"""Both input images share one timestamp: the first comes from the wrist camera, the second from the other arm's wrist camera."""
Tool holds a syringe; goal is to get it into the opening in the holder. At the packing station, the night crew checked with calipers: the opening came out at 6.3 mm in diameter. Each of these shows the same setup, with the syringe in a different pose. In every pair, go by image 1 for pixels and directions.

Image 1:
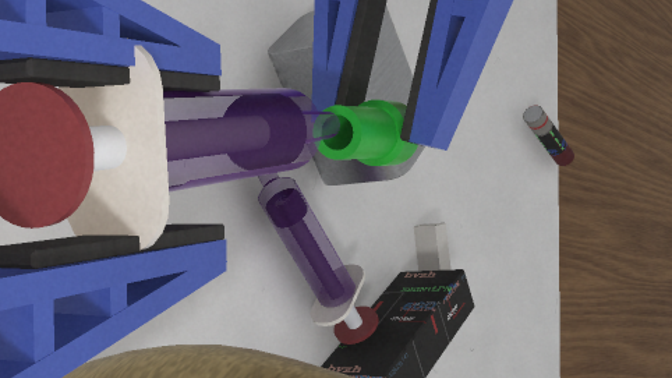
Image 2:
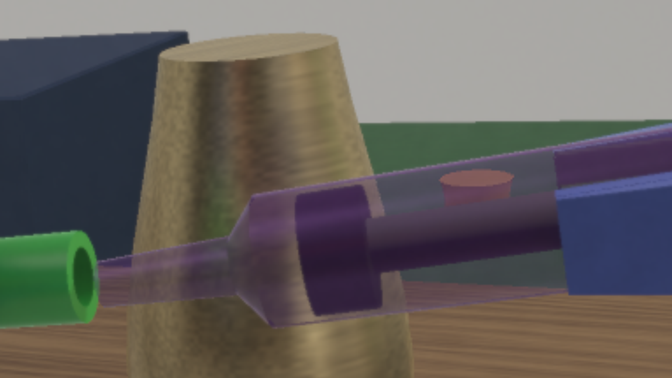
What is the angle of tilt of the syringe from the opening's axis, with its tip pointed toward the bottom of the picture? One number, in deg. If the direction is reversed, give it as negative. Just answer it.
-3
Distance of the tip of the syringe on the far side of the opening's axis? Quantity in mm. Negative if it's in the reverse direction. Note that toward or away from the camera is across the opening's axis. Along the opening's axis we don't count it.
+0.7
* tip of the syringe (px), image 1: (327, 124)
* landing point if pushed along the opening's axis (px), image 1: (333, 125)
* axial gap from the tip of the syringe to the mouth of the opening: 2.3 mm

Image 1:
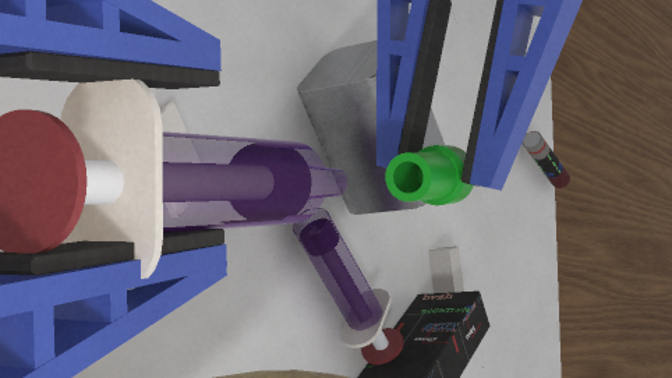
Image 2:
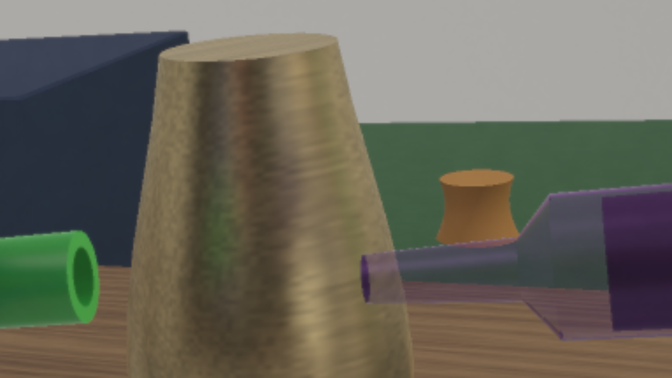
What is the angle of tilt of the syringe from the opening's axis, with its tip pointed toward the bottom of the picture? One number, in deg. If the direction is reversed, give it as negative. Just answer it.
+2
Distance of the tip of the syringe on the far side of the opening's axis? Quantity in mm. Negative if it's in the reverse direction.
+2.4
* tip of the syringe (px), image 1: (335, 182)
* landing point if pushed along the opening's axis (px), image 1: (396, 178)
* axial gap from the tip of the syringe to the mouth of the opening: 28.4 mm

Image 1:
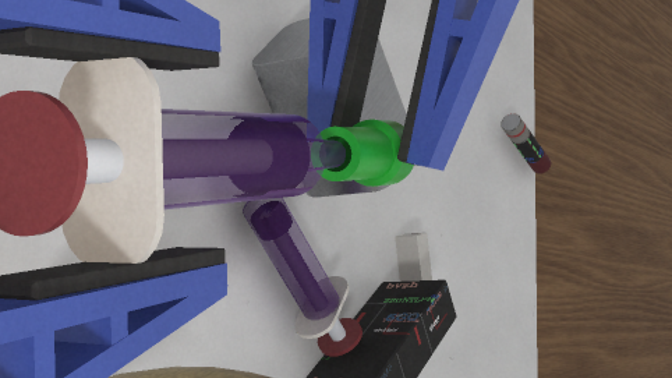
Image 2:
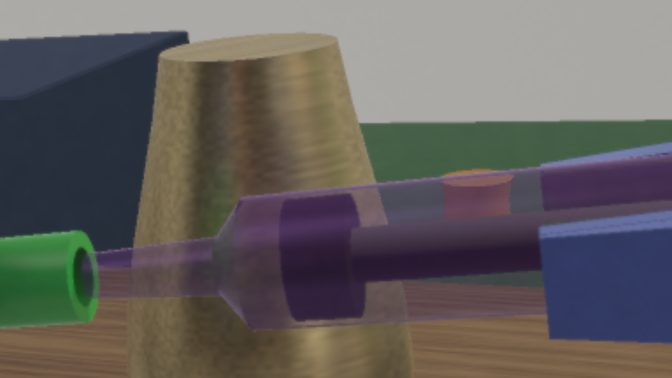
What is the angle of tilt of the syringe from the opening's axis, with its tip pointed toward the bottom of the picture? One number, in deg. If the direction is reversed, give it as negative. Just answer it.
0
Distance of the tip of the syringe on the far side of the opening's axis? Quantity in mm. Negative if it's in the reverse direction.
0.0
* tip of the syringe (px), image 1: (333, 154)
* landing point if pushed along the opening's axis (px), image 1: (335, 154)
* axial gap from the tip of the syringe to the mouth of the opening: 0.7 mm

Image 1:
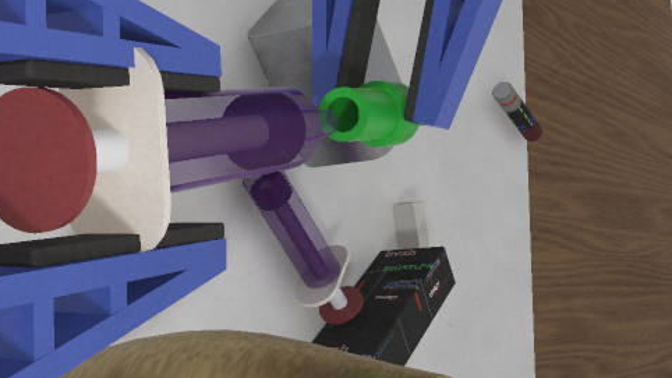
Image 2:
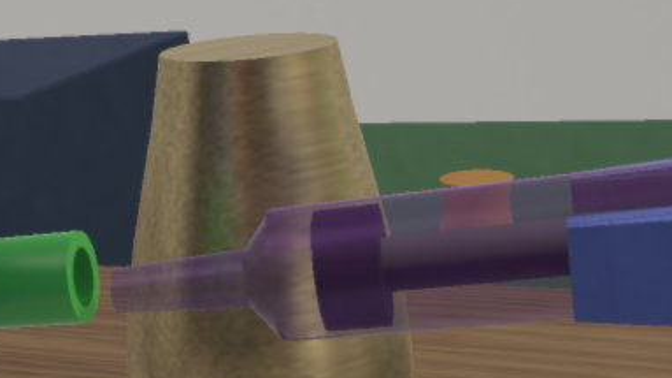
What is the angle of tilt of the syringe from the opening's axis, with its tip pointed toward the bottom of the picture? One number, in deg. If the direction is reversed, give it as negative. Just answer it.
-2
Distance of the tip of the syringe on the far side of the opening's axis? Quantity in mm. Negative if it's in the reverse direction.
+2.0
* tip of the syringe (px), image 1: (325, 122)
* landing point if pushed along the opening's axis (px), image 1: (332, 122)
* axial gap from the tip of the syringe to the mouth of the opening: 3.0 mm

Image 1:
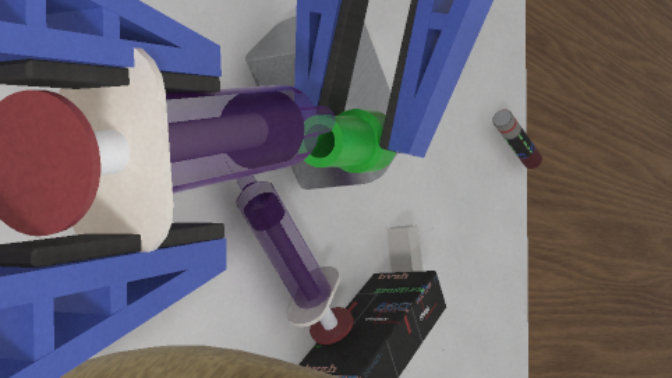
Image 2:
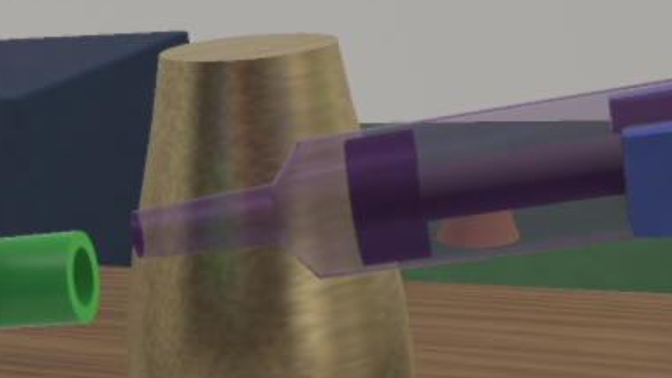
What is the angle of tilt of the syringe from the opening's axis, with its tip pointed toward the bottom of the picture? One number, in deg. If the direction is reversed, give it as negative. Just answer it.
-4
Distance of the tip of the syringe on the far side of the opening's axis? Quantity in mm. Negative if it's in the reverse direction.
-4.4
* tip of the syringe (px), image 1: (323, 119)
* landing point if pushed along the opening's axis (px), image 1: (341, 120)
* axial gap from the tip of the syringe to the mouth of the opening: 7.6 mm

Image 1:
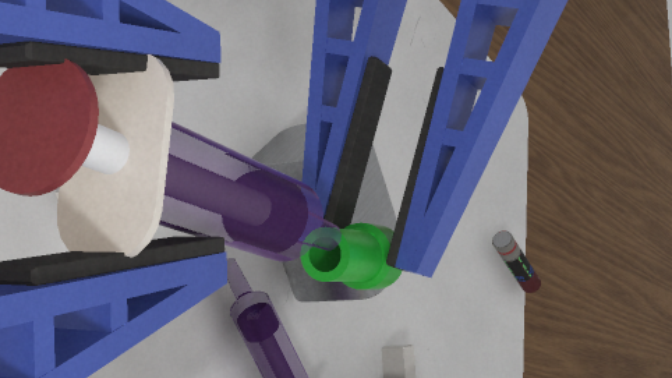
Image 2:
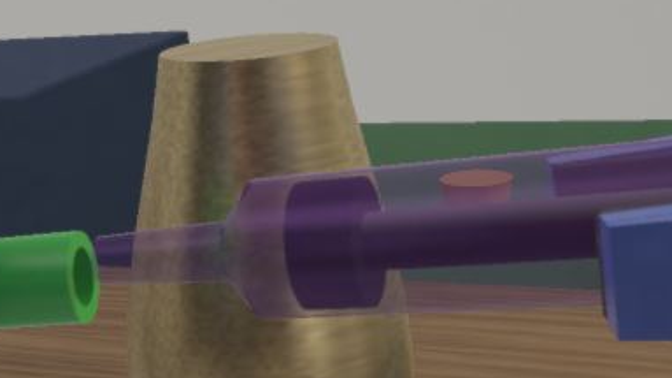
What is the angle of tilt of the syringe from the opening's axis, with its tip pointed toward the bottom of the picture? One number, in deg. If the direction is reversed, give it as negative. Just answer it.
+7
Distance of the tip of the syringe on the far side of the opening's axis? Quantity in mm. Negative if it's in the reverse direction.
-2.1
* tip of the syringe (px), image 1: (328, 236)
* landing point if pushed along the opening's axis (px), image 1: (336, 237)
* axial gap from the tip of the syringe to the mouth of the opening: 3.2 mm
